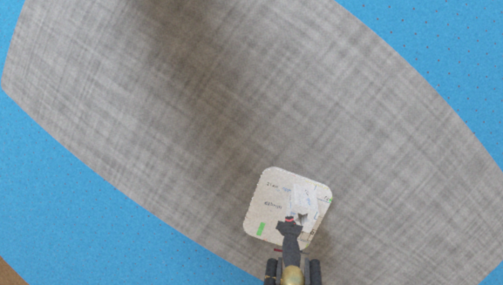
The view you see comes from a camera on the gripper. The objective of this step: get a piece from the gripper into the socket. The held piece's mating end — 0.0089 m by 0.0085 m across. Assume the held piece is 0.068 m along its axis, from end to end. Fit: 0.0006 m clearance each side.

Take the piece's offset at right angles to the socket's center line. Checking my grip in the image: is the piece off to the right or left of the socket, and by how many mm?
Left, 9 mm
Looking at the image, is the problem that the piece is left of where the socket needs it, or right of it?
It's left of it.
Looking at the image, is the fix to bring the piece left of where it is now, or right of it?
The fix is to bring it right.
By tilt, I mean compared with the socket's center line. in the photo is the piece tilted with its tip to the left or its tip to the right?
left
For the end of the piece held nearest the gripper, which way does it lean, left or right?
right
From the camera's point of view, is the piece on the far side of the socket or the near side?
The near side
